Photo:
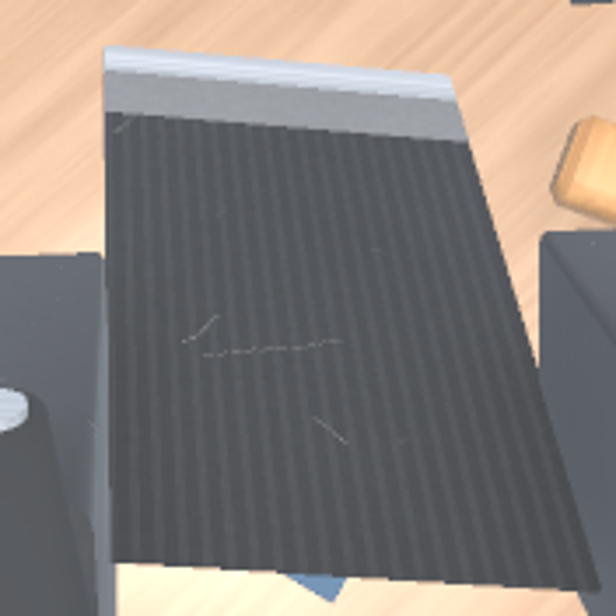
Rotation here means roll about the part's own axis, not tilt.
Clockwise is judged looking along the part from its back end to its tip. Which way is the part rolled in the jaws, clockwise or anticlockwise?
Clockwise

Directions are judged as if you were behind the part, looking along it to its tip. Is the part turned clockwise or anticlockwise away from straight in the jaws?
Clockwise
